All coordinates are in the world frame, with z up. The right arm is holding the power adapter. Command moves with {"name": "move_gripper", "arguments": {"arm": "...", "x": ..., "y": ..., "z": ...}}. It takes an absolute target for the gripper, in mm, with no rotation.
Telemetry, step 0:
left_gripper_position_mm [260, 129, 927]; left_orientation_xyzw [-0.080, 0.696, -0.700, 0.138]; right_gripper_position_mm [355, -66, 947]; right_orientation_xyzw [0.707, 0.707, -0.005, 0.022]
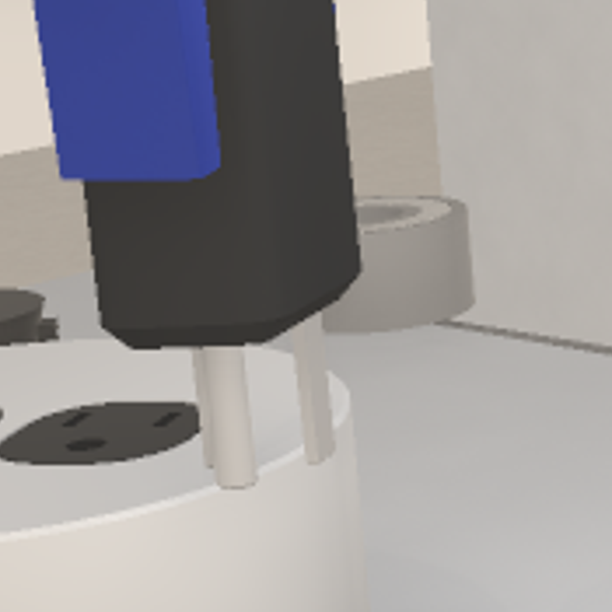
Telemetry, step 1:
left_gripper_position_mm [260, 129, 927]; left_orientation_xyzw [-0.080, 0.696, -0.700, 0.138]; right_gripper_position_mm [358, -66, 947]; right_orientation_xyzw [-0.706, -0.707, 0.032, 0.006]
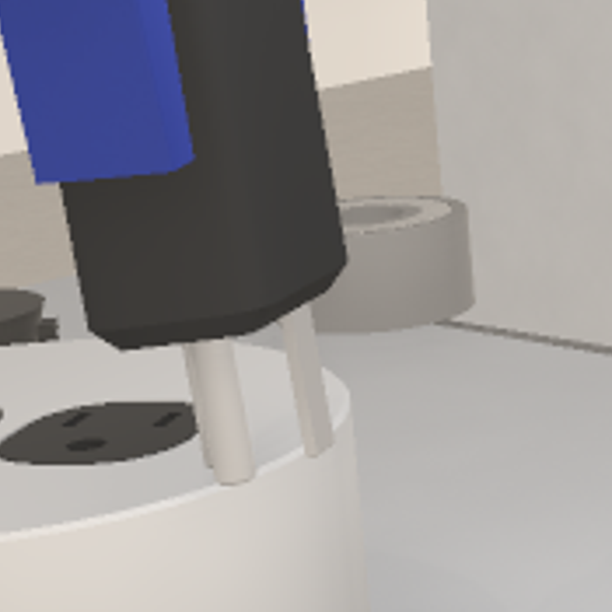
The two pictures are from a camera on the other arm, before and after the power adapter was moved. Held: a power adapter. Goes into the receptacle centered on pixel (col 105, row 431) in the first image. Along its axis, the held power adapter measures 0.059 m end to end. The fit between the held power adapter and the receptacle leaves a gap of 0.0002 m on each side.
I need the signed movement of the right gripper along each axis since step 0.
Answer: [3, 0, 0]

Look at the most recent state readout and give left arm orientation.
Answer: [-0.080, 0.696, -0.700, 0.138]

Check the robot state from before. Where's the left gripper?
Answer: [260, 129, 927]
